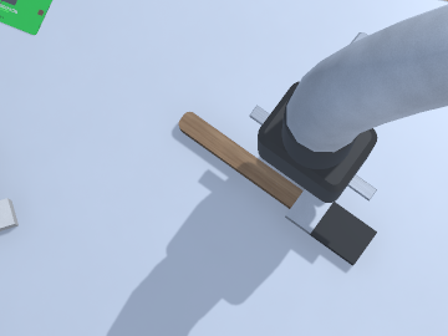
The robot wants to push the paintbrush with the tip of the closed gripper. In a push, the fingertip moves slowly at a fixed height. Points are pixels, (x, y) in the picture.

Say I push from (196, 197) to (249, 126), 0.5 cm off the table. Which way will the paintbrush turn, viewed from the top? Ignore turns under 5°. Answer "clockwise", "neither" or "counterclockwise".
clockwise
